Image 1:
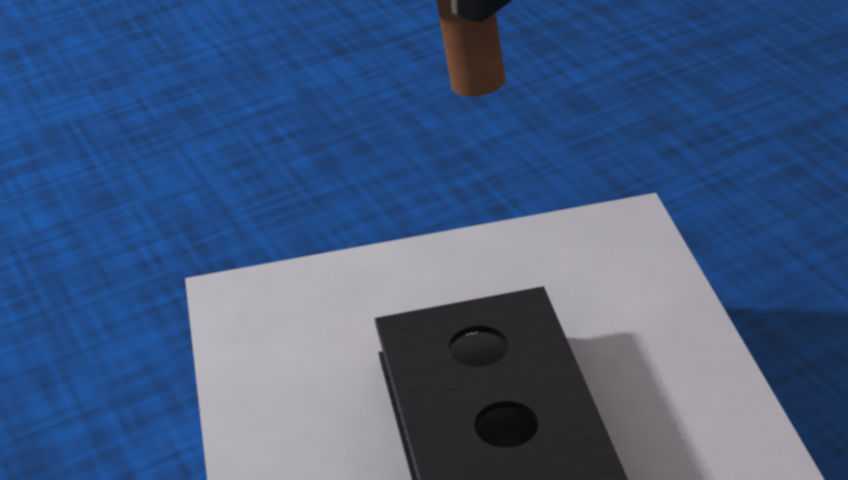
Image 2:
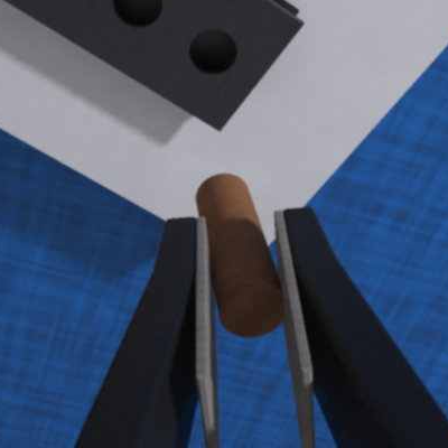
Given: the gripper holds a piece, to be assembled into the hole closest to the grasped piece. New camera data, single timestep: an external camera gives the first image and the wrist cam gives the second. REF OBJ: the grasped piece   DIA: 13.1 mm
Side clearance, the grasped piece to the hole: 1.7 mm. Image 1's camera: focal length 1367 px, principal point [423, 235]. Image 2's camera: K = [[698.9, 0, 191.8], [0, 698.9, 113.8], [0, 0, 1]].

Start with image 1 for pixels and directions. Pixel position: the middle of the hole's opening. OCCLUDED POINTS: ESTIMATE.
[478, 345]
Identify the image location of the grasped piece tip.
[478, 82]
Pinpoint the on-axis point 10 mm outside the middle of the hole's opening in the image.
[476, 318]
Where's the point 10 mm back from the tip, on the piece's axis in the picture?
[472, 45]
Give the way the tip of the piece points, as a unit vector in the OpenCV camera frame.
[0.16, 0.81, 0.56]
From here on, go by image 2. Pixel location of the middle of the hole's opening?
[213, 52]
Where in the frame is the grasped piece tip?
[222, 197]
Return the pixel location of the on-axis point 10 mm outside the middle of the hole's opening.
[213, 63]
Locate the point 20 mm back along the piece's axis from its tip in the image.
[235, 246]
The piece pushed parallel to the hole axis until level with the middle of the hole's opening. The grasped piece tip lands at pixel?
[215, 68]
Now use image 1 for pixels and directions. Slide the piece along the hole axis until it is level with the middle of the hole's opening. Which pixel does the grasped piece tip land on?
[490, 333]
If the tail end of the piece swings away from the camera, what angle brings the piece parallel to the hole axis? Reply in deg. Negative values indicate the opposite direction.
-3
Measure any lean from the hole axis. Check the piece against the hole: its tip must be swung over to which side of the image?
Left
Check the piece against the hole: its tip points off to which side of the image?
Right
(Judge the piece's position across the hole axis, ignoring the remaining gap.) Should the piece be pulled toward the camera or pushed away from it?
pulled
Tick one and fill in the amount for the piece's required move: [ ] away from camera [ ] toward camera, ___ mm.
Toward camera, 5 mm
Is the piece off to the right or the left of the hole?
It's off to the right.
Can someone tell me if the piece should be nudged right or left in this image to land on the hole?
It should be nudged left.
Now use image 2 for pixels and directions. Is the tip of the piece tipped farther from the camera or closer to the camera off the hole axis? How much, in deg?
1° farther
